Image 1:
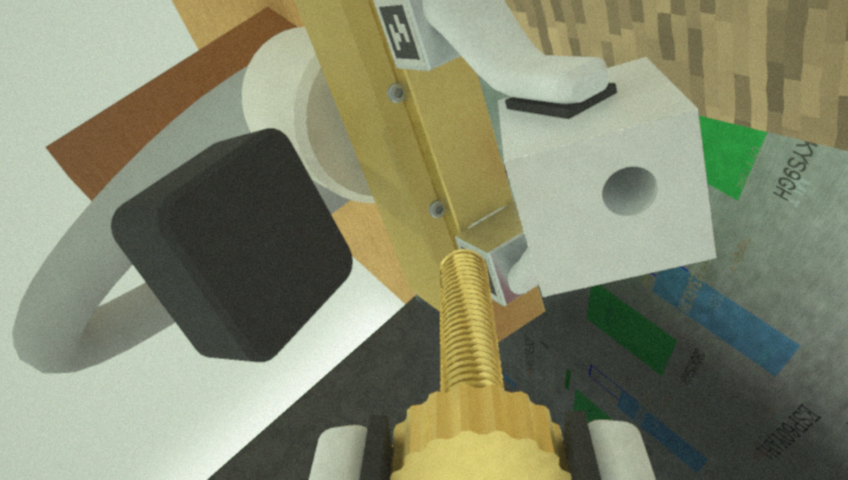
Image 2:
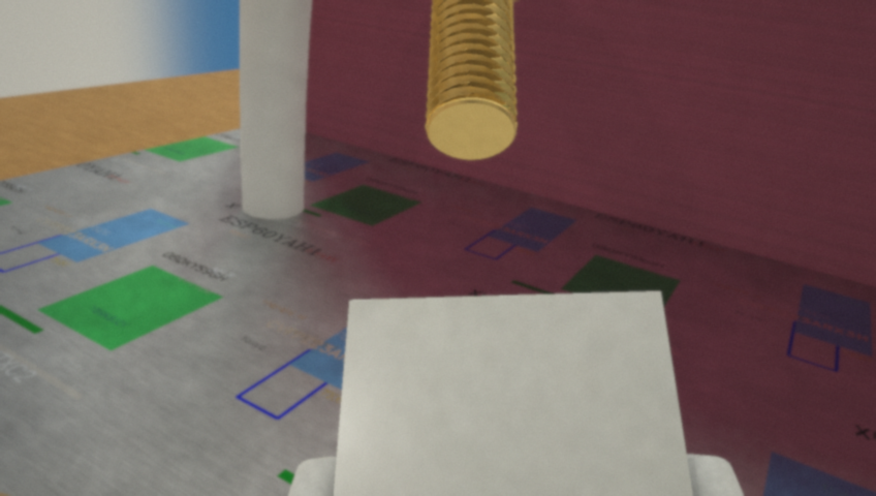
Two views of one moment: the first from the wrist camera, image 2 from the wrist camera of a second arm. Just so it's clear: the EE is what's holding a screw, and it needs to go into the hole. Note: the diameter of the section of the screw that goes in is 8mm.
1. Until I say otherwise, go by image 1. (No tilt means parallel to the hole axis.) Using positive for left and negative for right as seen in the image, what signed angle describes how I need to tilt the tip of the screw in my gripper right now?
-3°
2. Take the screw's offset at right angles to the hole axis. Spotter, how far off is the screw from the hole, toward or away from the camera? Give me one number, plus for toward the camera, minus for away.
-2.1 mm
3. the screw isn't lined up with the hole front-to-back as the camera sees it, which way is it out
back, away from the camera
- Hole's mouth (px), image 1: [629, 191]
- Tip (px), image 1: [463, 268]
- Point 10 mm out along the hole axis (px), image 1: [643, 218]
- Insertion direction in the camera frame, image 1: [0.07, -0.49, 0.87]
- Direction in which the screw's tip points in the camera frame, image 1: [0.01, -0.49, 0.87]
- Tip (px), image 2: [471, 133]
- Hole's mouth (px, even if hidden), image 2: [479, 359]
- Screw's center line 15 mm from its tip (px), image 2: [472, 14]
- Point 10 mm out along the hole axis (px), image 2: [478, 282]
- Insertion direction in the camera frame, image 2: [-0.01, 0.89, -0.46]
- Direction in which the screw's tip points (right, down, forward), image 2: [-0.03, 0.86, -0.51]
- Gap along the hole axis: 10.6 mm
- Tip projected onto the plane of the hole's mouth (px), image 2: [472, 242]
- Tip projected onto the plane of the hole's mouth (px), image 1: [464, 237]
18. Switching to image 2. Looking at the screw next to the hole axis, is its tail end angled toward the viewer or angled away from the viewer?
Away
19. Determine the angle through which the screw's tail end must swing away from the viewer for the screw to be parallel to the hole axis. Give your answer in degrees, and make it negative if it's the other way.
-3
